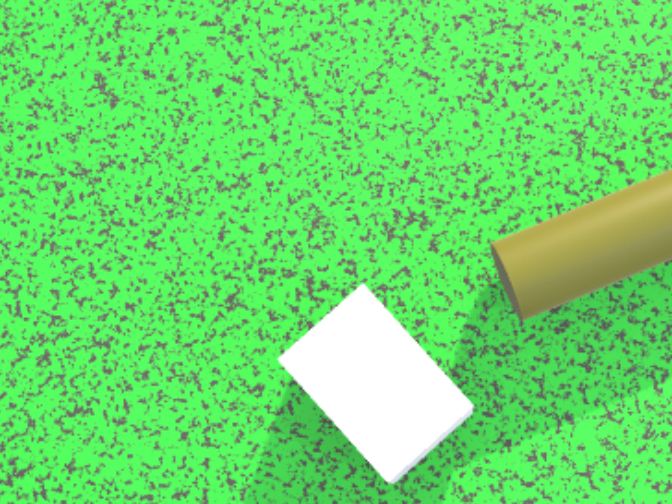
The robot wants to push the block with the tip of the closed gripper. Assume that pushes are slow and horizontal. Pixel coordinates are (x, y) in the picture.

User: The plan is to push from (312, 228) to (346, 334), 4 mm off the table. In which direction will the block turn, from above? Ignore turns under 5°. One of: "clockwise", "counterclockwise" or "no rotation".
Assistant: no rotation
